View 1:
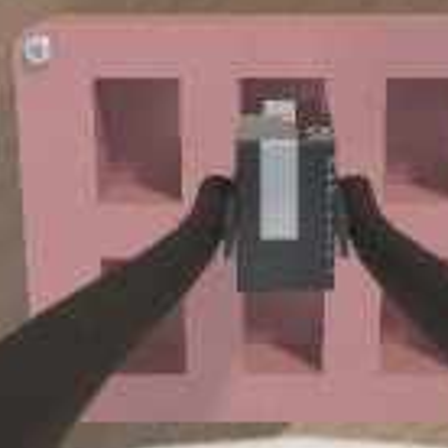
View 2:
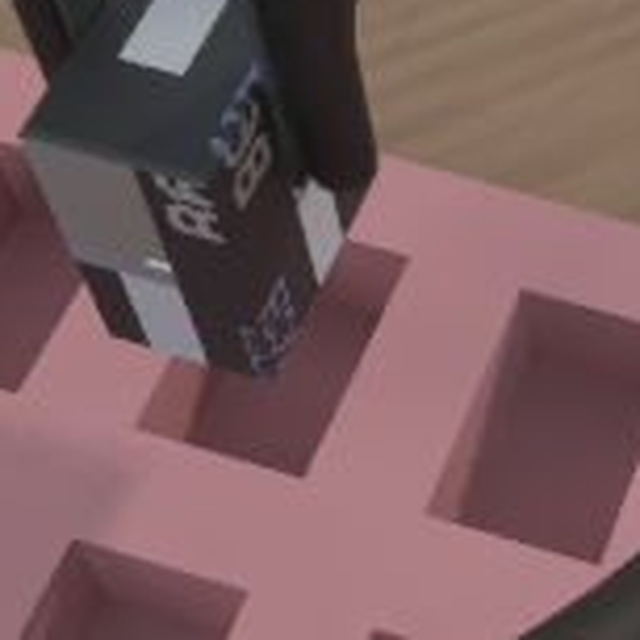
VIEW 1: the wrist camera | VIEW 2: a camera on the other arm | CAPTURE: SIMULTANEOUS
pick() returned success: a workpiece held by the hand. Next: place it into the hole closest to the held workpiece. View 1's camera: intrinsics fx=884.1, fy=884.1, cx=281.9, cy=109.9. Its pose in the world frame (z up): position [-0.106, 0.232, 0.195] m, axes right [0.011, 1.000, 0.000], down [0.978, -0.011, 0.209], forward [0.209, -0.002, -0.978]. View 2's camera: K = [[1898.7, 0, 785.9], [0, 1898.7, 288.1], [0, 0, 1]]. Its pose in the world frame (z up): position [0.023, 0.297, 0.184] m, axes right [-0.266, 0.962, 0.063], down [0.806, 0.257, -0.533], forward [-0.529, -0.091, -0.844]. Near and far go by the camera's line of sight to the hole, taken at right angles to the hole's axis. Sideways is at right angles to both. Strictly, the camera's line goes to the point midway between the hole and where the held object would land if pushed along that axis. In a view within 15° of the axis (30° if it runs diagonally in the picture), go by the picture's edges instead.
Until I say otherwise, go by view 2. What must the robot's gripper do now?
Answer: It's lined up and straight, so push it straight in.
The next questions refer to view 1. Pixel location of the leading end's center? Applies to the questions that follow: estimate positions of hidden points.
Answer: (284,164)
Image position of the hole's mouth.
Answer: (282,141)
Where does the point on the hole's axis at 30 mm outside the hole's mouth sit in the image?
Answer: (282,183)
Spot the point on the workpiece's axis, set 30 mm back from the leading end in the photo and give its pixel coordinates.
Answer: (285,215)
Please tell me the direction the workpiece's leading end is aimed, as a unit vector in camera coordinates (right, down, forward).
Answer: [0.00, -0.21, 0.98]
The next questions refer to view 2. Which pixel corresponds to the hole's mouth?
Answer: (276,339)
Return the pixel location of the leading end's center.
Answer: (250,253)
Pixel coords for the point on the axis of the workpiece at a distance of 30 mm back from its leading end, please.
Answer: (185,49)
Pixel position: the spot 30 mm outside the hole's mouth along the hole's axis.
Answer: (220,165)
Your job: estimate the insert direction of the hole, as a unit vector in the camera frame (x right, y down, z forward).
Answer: [-0.06, 0.53, 0.84]
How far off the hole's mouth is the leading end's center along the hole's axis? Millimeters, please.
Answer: 16.5 mm
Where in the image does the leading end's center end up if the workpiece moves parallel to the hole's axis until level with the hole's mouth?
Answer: (278,342)
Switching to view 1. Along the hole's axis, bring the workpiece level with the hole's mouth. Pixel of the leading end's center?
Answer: (284,142)
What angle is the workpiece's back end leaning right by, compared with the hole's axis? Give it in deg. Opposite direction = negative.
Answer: 0.1
